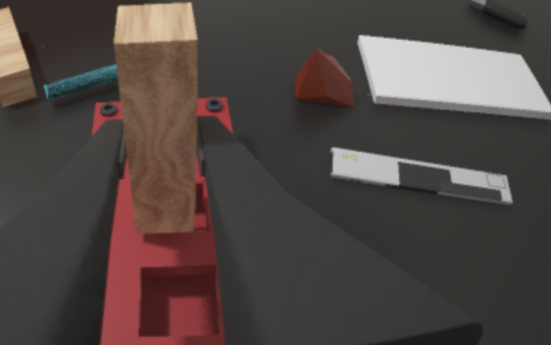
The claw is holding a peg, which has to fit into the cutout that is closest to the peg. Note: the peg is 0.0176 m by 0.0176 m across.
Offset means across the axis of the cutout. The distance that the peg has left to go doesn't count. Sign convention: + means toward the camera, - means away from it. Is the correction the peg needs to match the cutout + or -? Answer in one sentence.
The correction is -.
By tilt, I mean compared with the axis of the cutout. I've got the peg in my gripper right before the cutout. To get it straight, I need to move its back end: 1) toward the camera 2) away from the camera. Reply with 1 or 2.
1
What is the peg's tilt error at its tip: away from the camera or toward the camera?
The tip is off by 3.1° toward the camera.
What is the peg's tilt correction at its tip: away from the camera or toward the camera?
The tip needs 3.1° away from the camera.
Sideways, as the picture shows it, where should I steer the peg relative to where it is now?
Further right
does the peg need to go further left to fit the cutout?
no
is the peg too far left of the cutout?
yes
